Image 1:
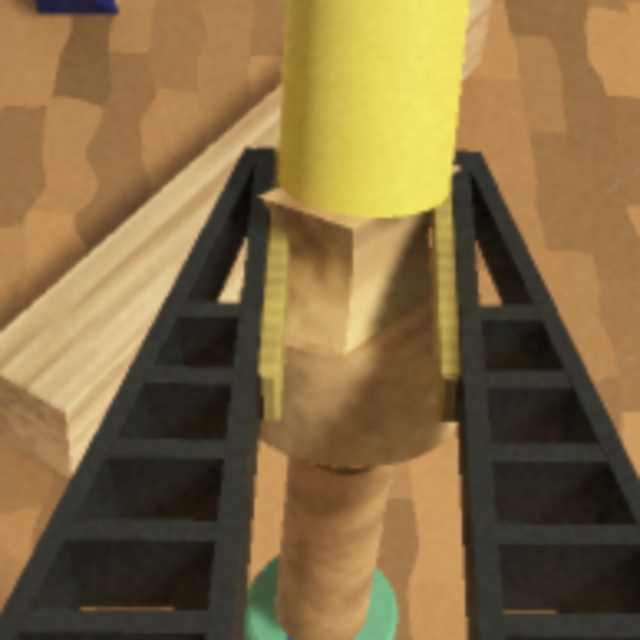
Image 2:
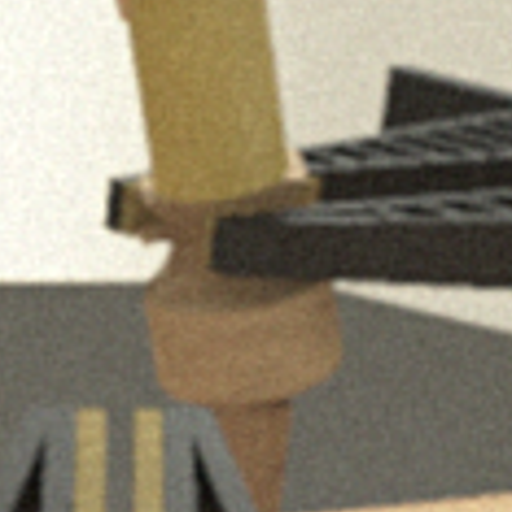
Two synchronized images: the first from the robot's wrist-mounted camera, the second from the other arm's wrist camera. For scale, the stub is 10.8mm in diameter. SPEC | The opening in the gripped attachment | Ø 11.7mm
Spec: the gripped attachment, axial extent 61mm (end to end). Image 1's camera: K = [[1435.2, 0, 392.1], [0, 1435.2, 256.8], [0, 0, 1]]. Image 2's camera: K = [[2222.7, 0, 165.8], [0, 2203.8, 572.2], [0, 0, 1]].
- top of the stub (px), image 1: [344, 430]
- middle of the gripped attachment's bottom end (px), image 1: [347, 405]
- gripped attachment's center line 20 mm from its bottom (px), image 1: [361, 221]
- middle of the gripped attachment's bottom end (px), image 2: [250, 367]
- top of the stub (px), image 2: [248, 398]
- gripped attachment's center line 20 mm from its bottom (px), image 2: [226, 209]
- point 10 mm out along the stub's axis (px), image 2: [258, 316]
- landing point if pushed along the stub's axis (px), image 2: [247, 398]
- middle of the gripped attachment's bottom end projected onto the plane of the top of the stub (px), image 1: [344, 429]
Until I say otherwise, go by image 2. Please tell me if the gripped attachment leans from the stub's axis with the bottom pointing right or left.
right
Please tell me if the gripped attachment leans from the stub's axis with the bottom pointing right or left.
right
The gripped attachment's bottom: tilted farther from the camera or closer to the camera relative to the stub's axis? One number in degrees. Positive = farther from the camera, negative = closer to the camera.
15
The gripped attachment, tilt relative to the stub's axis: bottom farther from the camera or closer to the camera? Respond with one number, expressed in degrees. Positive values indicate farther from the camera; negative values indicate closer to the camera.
15
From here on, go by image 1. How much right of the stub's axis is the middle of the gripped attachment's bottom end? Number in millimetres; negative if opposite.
0.0
